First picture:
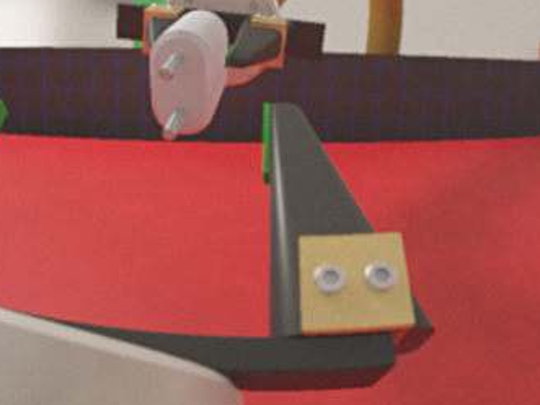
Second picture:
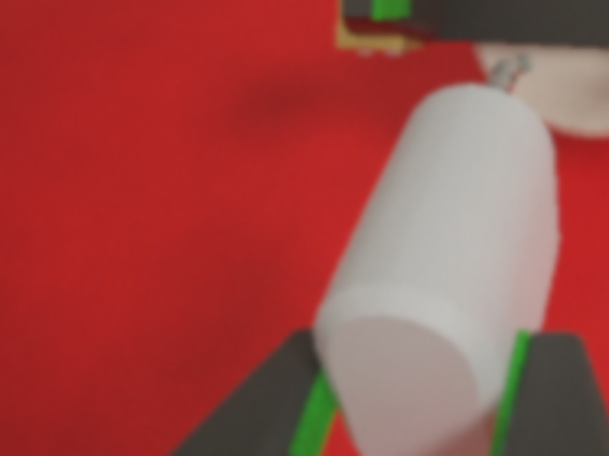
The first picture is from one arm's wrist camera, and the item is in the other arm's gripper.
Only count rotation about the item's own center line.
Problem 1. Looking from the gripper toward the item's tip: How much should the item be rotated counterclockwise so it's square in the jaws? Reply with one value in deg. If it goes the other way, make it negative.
4.6
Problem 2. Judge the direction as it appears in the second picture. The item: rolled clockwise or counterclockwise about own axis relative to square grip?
clockwise
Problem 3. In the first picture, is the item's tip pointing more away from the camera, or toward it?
toward
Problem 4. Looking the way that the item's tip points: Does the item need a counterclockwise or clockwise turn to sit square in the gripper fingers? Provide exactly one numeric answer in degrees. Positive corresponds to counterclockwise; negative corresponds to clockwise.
4.6
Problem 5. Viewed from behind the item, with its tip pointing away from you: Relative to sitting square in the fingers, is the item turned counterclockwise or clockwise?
clockwise
